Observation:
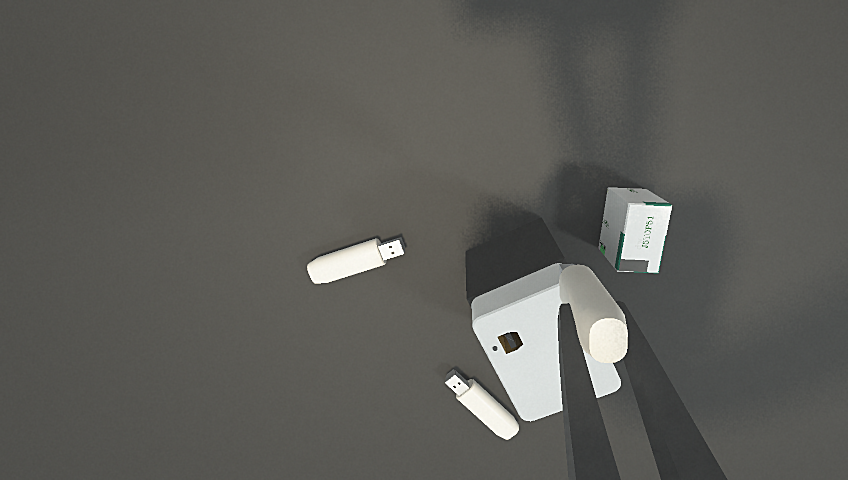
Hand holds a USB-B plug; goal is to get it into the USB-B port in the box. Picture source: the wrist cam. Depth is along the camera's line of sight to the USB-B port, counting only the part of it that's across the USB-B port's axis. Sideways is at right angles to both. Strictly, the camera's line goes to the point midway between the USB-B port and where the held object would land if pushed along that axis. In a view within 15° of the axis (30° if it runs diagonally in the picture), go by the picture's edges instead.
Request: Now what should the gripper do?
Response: Swing the USB-B plug's back end 6° to the far side, pivoting on its tip. Roll it 23° counterclockwise, as seen from its back end. Shift the USB-B plug 28 mm left and 23 mm to the far side. Then push it straight in.
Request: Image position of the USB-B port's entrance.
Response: (510,341)
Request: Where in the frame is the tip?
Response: (570,274)
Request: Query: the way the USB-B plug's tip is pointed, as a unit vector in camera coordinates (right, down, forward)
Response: [0.12, -0.23, 0.97]
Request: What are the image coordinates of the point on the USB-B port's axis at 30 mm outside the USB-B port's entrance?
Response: (520,390)
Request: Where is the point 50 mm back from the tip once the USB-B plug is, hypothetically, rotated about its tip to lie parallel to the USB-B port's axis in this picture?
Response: (613,353)
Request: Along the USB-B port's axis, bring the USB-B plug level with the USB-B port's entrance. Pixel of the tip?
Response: (565,267)
